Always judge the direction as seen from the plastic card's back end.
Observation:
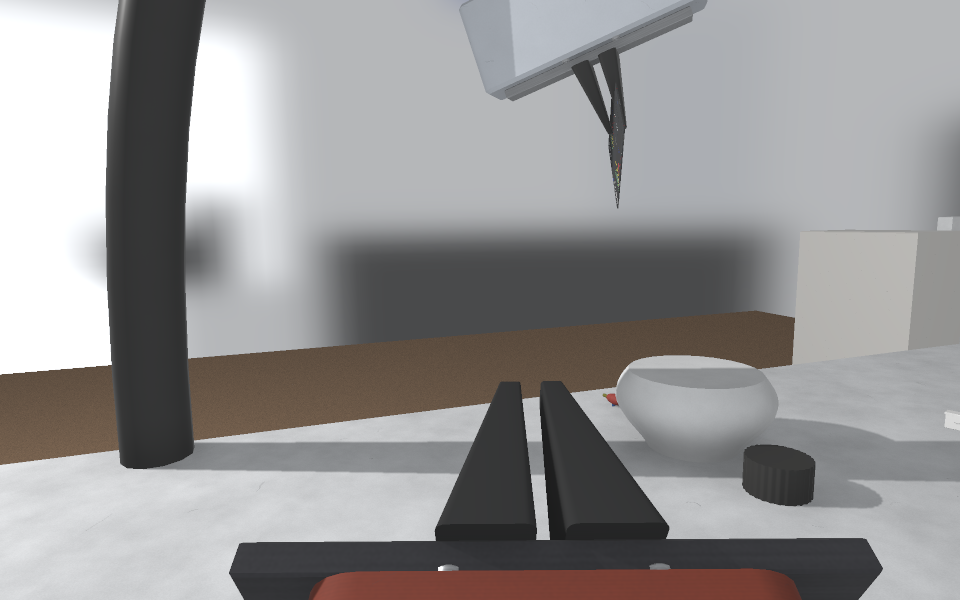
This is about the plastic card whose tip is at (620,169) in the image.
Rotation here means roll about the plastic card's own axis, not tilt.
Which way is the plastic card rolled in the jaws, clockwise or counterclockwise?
Counterclockwise
